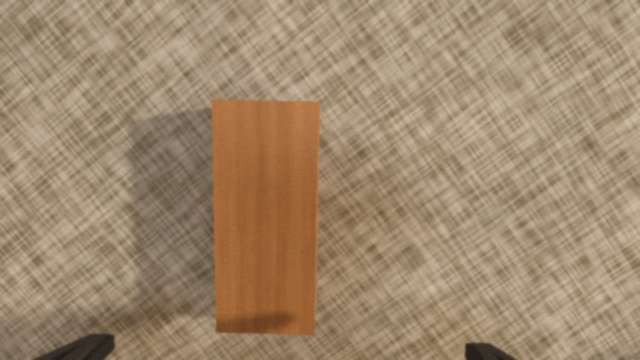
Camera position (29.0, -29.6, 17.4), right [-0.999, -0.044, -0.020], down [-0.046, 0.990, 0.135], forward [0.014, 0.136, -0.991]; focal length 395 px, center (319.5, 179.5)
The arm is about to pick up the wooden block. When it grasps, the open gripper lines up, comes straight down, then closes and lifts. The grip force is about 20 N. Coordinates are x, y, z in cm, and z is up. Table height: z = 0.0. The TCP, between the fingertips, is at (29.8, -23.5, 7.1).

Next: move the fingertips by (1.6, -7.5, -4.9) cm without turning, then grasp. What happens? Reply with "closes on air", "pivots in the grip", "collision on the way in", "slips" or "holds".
closes on air
